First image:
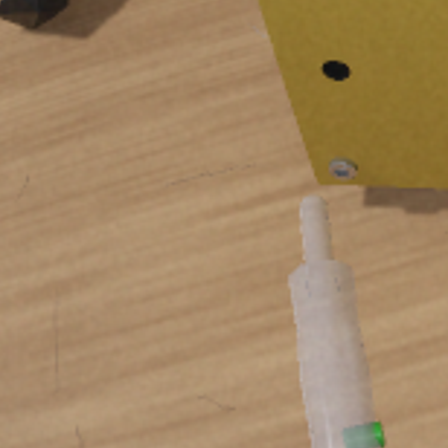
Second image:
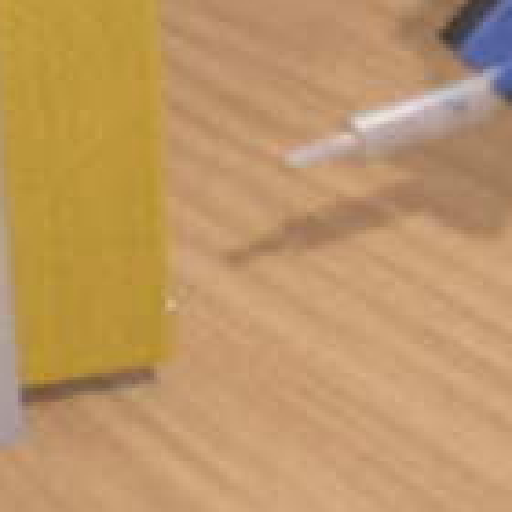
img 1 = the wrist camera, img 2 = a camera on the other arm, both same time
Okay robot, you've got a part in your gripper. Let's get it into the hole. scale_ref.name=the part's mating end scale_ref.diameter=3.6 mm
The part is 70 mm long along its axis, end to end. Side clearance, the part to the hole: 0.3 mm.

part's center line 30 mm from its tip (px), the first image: (342, 422)
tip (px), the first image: (312, 200)
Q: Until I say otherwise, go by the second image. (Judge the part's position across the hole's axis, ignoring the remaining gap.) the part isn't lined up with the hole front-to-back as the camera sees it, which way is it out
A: back, away from the camera
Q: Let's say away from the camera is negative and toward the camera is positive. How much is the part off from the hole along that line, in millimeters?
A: -1.6 mm
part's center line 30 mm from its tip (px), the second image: (450, 110)
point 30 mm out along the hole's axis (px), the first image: (290, 258)
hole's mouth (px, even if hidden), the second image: (150, 162)
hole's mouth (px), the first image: (336, 70)
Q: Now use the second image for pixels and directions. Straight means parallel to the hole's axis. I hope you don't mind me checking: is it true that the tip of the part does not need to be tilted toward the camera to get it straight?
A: Yes
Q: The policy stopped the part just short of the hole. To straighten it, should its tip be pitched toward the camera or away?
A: Its tip should be pitched away from the camera.
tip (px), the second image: (284, 165)
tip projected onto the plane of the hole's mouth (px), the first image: (339, 88)
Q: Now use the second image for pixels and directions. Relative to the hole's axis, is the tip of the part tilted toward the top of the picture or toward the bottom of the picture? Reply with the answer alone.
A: down
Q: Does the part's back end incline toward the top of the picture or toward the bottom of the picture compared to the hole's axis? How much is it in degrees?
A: up, 8°
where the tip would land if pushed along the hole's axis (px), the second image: (151, 185)
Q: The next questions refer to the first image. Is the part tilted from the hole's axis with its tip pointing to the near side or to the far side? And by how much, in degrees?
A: far side, 6°
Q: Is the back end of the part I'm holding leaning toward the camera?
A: Yes.
